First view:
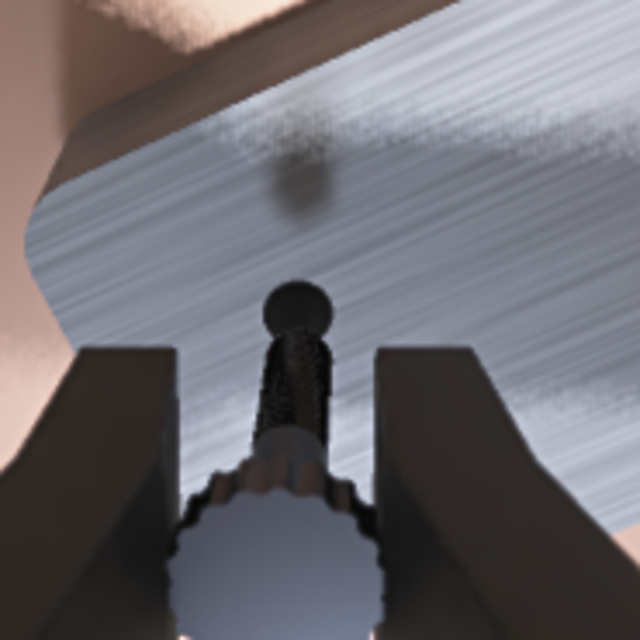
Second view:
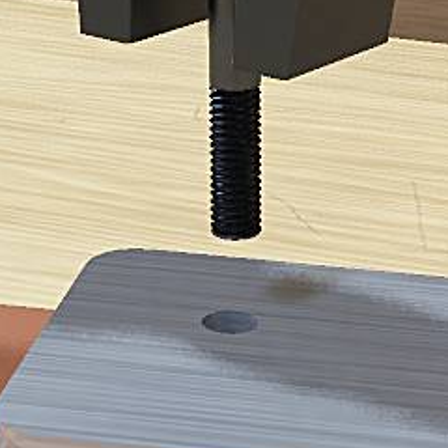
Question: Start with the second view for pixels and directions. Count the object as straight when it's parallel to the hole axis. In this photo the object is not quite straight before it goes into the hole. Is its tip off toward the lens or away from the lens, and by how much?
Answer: Toward the lens, 2°
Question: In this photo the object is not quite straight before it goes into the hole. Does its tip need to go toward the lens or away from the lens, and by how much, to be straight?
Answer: Away from the lens, 2°
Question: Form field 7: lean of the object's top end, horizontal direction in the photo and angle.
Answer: Left, 2°
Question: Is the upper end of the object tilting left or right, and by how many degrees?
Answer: Left, 2 degrees
